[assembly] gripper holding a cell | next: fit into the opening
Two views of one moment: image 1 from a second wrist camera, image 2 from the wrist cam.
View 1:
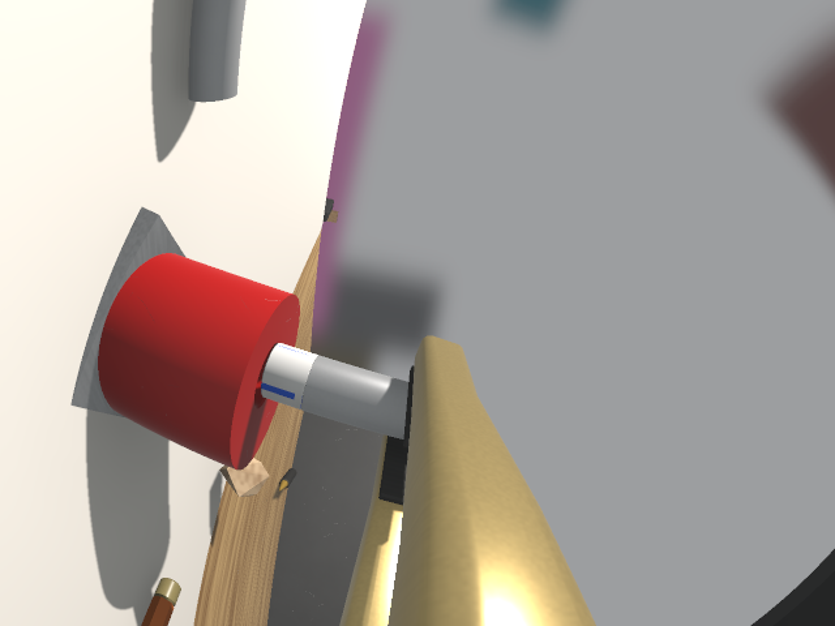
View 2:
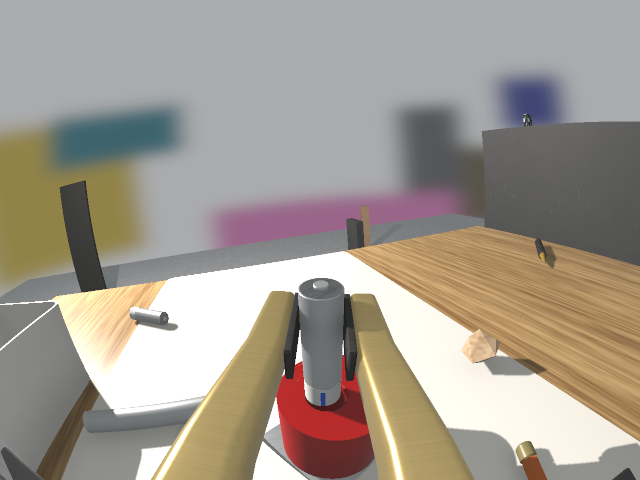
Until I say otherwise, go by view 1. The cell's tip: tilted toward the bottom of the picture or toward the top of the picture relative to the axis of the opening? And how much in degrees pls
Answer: 1 degree down
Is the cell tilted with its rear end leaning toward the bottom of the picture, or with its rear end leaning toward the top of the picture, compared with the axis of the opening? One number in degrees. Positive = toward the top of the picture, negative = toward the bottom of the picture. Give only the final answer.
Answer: 1
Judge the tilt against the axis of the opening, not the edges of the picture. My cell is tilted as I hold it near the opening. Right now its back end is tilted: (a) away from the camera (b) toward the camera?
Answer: b
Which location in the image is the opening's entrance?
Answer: (267, 376)
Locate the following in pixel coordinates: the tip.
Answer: (271, 369)
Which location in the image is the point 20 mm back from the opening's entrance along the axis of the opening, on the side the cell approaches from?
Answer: (343, 401)
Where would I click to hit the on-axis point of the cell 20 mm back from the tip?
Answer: (346, 394)
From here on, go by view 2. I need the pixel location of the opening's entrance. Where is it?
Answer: (326, 395)
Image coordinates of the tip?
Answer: (322, 393)
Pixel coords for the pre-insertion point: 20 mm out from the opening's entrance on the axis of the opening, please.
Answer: (328, 360)
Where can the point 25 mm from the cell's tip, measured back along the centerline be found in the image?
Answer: (322, 348)
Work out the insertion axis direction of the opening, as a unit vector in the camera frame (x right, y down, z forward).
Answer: [-0.01, 0.95, 0.32]
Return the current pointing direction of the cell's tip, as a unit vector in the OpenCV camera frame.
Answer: [0.02, 0.94, 0.33]
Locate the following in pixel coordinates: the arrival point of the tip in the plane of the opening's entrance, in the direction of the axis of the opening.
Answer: (322, 393)
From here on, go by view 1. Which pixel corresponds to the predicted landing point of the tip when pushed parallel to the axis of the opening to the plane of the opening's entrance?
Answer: (269, 369)
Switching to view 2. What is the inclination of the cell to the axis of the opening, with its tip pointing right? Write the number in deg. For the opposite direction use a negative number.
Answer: 2
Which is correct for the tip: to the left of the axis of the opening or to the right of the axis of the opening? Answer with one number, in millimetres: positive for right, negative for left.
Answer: -1.7
